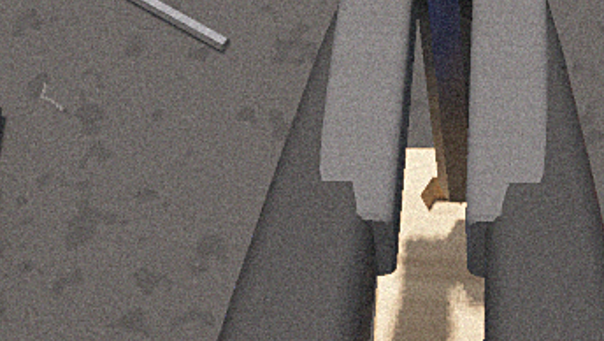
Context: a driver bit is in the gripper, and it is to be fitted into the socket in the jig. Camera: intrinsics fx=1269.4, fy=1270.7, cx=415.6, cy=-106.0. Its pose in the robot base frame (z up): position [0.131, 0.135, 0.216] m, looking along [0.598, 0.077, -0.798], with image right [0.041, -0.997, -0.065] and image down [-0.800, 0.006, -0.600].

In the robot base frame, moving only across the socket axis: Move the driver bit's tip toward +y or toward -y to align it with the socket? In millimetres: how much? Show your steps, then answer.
Move to the right ≈ -3.2 mm, along [0.12, -0.99, 0.00]
Move further from the camera ≈ 5.7 mm, along [0.99, 0.12, 0.00]
y: -3.2 × -0.99 + 5.7 × 0.12 = 3.9 mm
Answer: +y, 3.9 mm
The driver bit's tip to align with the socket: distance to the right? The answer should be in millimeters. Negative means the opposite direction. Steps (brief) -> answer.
Tip at (461, 184), socket at (443, 195)
Gap along the axis ≈ 16.6 mm
Pushed straight in, it lands at (465, 226)
Its miss has a component of 18.6 px to the right
Scale that way ≈ 5.88 px/mm
Offset = 18.6 / 5.88 = 3.2 mm
Answer: -3.2
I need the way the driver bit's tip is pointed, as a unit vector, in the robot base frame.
[0.00, 0.00, -1.00]
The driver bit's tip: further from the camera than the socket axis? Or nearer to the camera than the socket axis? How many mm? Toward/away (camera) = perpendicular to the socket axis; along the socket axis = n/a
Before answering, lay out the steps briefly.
Tip at (461, 184), socket at (443, 195)
Gap along the axis ≈ 16.6 mm
Pushed straight in, it lands at (465, 226)
Its miss has a component of 32.1 px nearer to the camera
Scale that way ≈ 5.59 px/mm
Offset = 32.1 / 5.59 = 5.7 mm
Answer: nearer, 5.7 mm
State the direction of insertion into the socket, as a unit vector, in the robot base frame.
[0.00, 0.00, -1.00]
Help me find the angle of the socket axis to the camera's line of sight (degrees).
24 deg
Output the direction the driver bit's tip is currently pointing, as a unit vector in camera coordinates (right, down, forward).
[0.07, 0.60, 0.80]
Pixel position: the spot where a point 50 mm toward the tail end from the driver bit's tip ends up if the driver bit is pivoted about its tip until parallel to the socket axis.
(447, 20)
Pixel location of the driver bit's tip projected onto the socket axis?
(438, 153)
